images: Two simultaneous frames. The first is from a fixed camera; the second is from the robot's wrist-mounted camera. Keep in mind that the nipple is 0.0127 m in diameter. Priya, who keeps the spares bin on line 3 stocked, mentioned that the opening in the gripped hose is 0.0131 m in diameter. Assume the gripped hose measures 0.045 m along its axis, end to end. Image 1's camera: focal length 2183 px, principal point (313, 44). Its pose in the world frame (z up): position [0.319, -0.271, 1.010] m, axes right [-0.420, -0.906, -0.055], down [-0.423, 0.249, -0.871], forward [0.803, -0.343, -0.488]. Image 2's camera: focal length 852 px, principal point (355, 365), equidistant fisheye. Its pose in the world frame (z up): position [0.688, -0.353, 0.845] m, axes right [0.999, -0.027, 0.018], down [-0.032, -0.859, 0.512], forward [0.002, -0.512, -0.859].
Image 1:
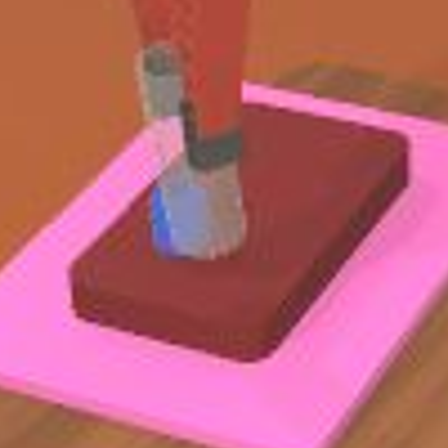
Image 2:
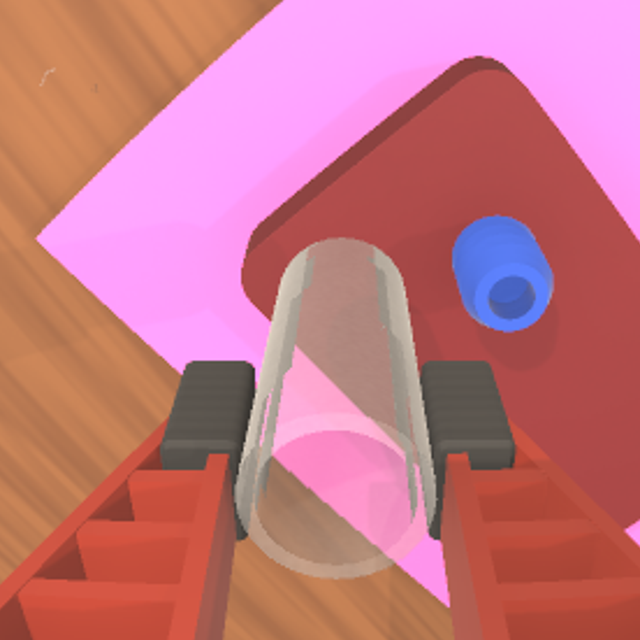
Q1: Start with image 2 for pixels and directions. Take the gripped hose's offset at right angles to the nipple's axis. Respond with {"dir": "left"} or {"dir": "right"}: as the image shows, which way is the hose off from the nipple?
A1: {"dir": "left"}
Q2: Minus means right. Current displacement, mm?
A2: 21 mm
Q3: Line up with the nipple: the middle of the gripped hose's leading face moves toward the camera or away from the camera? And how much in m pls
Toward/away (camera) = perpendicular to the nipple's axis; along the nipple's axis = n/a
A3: away, 0.006 m
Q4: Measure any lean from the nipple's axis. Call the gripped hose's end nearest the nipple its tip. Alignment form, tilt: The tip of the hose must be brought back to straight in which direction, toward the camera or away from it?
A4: The tip must be brought back 5° toward the camera.
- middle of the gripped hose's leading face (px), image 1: (209, 235)
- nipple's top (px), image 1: (176, 188)
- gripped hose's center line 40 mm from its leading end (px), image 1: (178, 80)
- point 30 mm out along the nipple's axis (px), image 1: (165, 72)
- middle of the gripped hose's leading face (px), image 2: (341, 297)
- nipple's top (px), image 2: (511, 298)
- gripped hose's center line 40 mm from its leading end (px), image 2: (336, 466)
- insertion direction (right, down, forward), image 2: [-0.02, -0.51, 0.86]
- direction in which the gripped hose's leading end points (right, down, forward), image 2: [0.00, -0.43, 0.90]
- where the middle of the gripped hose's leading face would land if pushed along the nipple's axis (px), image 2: (341, 294)
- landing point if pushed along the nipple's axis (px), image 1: (209, 239)
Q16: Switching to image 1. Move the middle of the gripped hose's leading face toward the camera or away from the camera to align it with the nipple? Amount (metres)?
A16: away, 0.021 m
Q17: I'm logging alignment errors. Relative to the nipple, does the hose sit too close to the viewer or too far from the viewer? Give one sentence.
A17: It sits too close to the viewer.
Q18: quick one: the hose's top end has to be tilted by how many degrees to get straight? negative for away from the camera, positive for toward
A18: -2°
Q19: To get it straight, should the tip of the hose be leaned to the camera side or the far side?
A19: Lean it 2° to the camera side.
